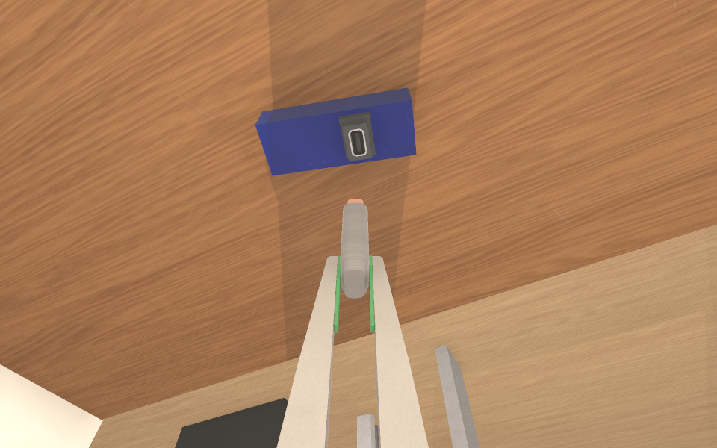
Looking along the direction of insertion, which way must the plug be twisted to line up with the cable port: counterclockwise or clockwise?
counterclockwise
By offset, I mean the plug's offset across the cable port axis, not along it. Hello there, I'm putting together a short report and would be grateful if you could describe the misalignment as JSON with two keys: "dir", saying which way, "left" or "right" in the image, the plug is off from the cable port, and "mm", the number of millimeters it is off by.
{"dir": "left", "mm": 0.9}
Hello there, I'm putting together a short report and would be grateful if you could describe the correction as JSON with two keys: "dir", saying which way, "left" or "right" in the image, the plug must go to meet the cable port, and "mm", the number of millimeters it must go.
{"dir": "right", "mm": 0.9}
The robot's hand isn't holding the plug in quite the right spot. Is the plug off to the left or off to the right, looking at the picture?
It's off to the left.
